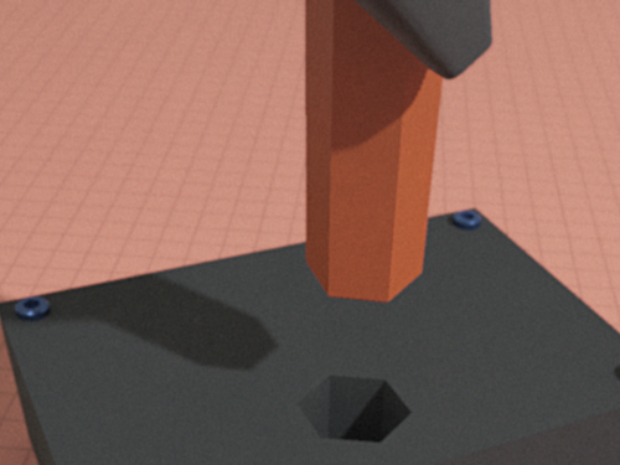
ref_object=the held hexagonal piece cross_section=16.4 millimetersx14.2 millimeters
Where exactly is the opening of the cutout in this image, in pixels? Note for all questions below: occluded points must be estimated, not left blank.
(354, 407)

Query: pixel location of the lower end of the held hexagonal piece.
(363, 271)

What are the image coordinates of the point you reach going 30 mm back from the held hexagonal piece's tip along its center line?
(374, 64)

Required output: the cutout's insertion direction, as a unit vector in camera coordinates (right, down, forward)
[-0.04, 0.73, 0.68]

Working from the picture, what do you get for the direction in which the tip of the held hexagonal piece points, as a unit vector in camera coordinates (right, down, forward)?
[-0.03, 0.65, 0.76]

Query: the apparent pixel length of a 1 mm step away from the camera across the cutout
3.9

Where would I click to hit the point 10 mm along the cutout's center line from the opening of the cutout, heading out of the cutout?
(357, 356)

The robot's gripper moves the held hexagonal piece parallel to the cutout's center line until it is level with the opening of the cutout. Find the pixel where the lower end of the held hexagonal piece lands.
(355, 407)

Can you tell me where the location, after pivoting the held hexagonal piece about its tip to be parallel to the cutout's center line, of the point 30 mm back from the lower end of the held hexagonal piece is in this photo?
(376, 53)

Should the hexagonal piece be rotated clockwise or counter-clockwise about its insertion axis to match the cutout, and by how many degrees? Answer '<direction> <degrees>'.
counter-clockwise 2

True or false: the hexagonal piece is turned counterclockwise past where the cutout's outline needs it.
False

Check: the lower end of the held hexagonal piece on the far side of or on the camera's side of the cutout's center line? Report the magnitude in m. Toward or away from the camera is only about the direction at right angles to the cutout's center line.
0.000 m

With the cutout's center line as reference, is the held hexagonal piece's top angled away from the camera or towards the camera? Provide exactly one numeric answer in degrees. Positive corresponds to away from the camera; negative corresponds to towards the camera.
-6
